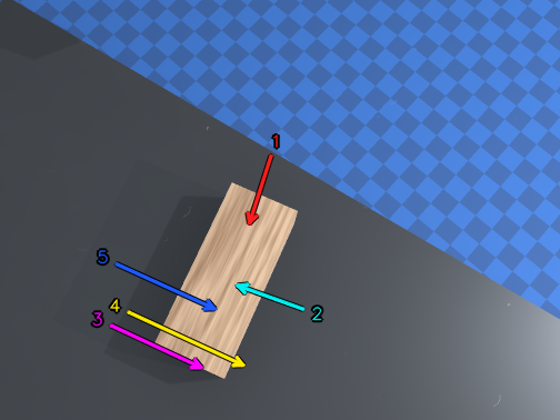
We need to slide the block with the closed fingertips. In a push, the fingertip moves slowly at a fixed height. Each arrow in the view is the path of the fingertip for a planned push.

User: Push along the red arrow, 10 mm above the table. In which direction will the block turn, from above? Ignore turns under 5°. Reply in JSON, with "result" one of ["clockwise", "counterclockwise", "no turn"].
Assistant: {"result": "no turn"}
